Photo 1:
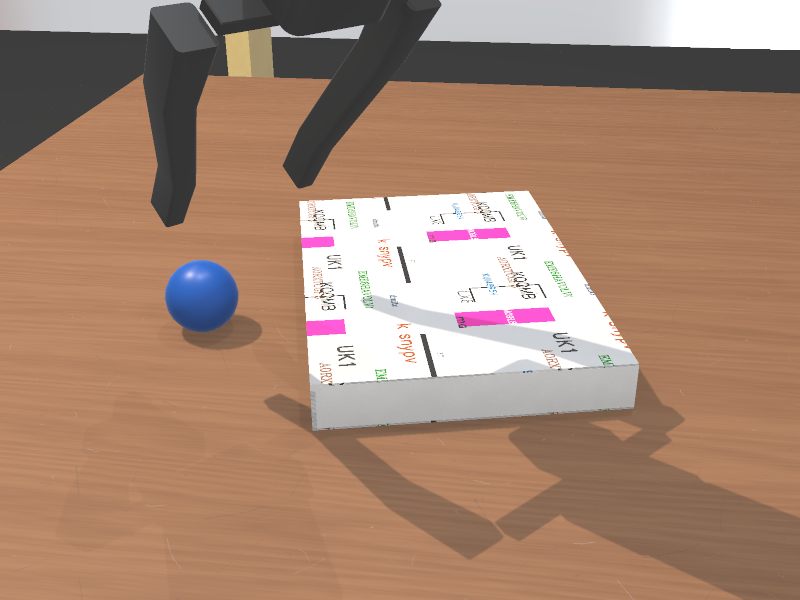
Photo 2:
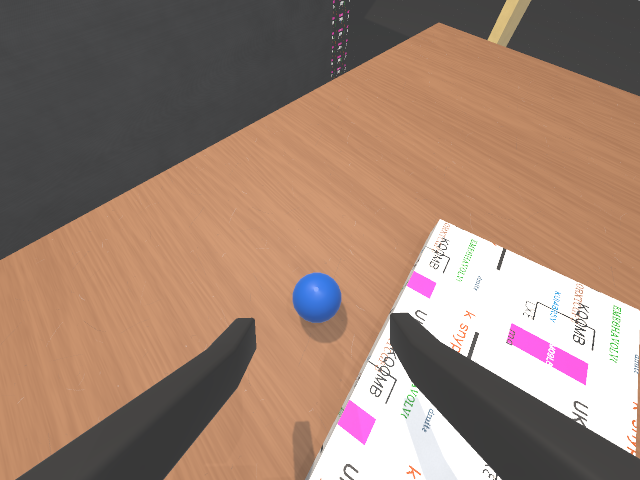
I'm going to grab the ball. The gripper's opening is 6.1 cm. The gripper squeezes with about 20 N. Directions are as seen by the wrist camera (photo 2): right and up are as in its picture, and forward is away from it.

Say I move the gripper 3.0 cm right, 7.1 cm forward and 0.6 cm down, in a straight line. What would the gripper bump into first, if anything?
The ball

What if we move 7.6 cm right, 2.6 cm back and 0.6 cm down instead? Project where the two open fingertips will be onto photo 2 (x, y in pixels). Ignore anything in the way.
(455, 380) and (629, 374)

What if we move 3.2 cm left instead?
(185, 334) and (319, 329)
